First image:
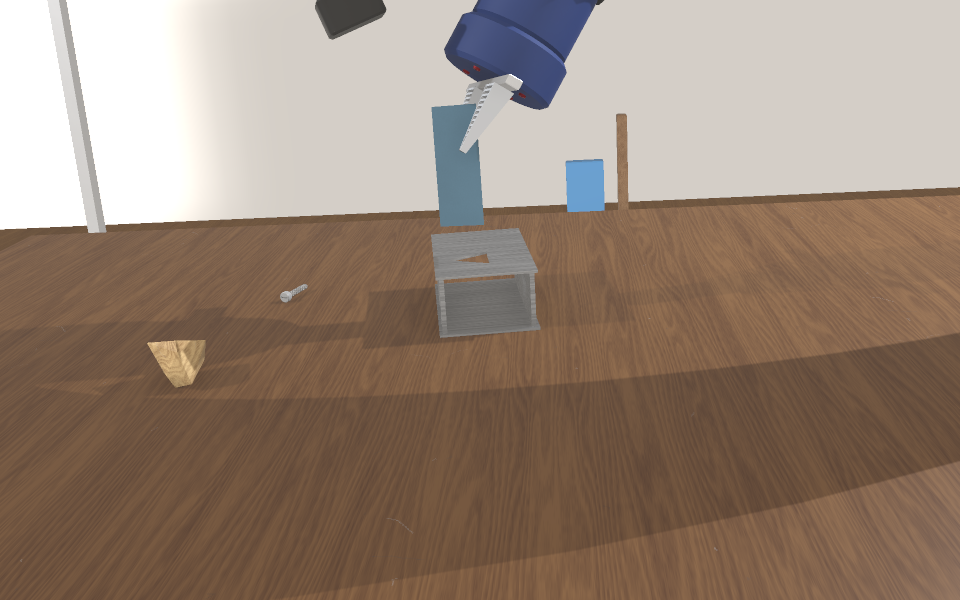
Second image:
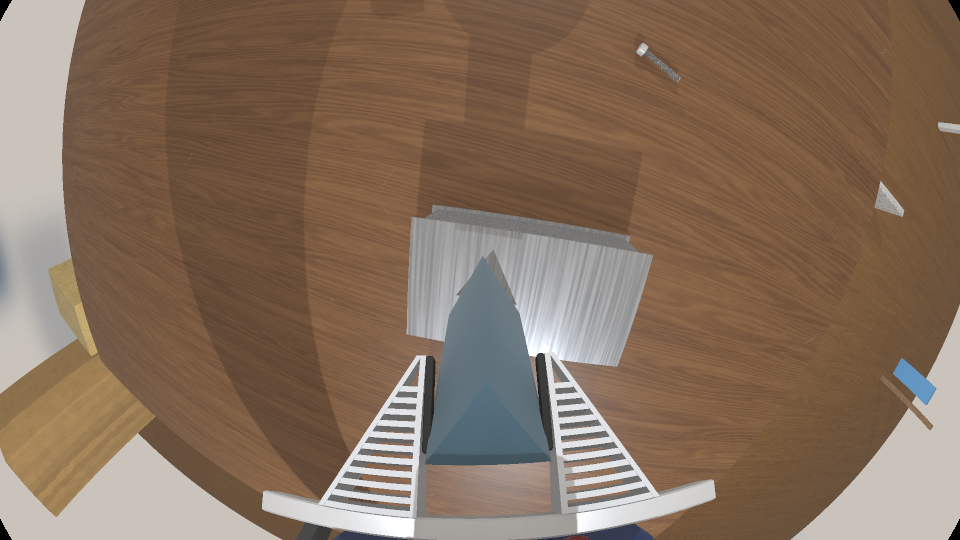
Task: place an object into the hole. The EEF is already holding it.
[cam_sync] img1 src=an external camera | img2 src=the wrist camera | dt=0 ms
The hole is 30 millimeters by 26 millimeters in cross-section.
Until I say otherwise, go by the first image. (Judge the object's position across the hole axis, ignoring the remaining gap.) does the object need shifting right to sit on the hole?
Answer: yes
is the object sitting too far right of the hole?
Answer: no
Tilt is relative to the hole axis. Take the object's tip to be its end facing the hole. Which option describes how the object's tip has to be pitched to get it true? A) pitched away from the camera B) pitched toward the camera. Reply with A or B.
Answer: A
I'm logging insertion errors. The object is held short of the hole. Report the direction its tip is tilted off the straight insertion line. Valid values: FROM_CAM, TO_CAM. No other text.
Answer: TO_CAM
